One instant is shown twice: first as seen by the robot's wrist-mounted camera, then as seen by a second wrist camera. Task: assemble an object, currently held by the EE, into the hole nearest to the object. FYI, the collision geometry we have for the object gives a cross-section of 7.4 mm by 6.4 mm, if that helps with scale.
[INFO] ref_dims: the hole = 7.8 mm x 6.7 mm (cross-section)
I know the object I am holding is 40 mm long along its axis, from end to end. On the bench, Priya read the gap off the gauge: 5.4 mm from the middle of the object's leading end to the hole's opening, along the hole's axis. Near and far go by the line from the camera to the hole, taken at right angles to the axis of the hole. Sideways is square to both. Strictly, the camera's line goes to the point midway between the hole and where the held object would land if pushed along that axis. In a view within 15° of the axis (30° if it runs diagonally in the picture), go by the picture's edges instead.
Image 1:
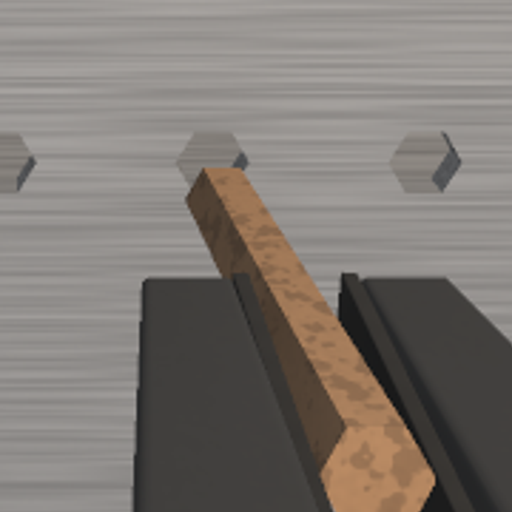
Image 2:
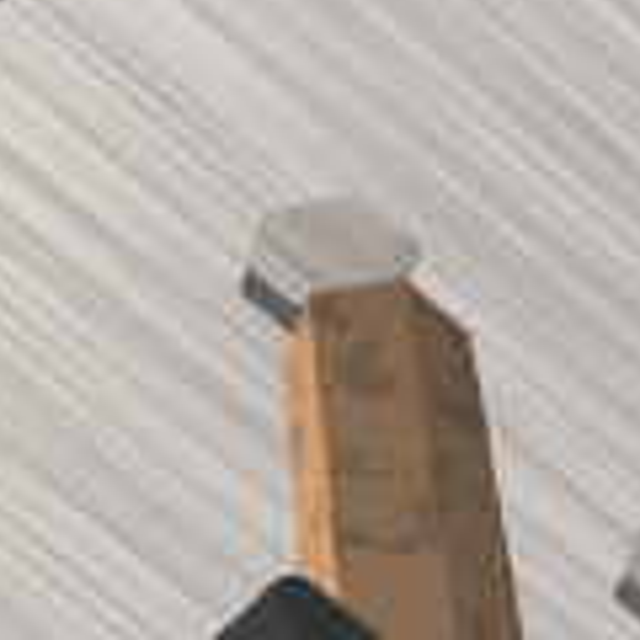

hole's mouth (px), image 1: [212, 162]
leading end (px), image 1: [221, 199]
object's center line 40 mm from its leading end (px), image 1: [376, 478]
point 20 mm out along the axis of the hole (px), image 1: [266, 286]
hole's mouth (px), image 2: [329, 269]
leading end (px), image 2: [375, 347]
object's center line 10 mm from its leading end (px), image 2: [402, 552]
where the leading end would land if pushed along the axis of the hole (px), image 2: [350, 261]
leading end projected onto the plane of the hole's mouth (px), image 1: [209, 170]
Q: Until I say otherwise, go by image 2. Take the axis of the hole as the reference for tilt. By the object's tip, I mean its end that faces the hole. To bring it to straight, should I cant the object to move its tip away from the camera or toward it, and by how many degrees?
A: Tip away from the camera, 4.3°
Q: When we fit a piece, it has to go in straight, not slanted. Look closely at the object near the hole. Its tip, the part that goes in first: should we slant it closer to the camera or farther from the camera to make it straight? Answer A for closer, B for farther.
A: B
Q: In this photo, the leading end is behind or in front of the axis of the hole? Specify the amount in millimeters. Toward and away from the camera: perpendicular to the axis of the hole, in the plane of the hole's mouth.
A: in front, 0.2 mm
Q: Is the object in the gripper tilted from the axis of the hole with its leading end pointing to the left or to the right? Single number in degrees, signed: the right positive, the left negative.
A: 6.6
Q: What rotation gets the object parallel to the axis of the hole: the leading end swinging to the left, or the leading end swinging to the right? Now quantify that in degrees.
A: left, 6.6°
